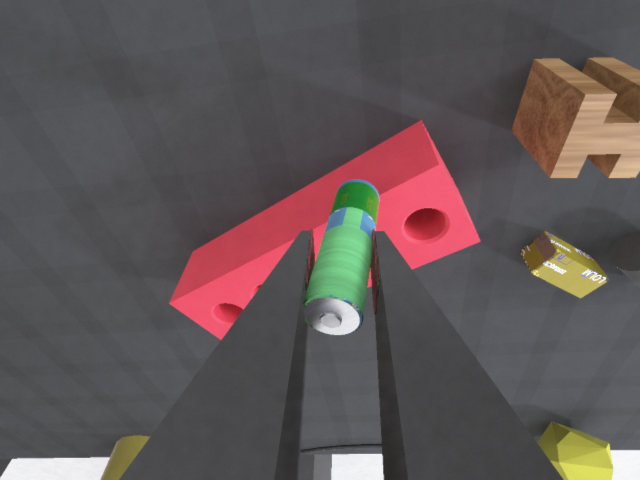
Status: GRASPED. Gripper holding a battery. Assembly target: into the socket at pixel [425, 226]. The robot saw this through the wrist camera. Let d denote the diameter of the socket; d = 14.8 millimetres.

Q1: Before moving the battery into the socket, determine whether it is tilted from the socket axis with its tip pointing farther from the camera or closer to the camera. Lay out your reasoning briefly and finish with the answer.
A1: Tip at x=357, y=197
50 mm back along its center line: x=331, y=317
If it were straight, that would be at x=364, y=322
The difference has a component of 7.8 px closer to the camera
At about 2.83 px/mm, that's 7.8 / 2.83 = 2.8 mm
Its back end leans asin(2.8 / 50) = 3° that way, so its tip points farther from the camera
Answer: Farther
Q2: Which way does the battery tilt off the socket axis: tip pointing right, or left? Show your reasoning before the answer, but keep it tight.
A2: Tip at x=357, y=197
50 mm back along its center line: x=331, y=317
If it were straight, that would be at x=364, y=322
The difference has a component of 30.9 px left
At about 4.37 px/mm, that's 30.9 / 4.37 = 7.1 mm
Its back end leans asin(7.1 / 50) = 8° that way, so its tip points right
Answer: Right
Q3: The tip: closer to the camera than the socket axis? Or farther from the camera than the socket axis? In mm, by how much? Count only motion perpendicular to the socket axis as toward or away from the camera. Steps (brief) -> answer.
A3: Tip at x=357, y=197, socket at x=425, y=226
Gap along the axis ≈ 2.0 mm
Pushed straight in, it lands at x=357, y=194
Its miss has a component of 43.9 px closer to the camera
Scale that way ≈ 2.32 px/mm
Offset = 43.9 / 2.32 = 18.9 mm
Answer: 18.9 mm closer
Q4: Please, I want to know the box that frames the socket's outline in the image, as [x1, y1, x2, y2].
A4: [404, 209, 446, 242]
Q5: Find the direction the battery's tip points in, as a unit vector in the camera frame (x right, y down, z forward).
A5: [0.19, -0.62, 0.76]
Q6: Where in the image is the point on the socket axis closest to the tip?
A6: x=426, y=230
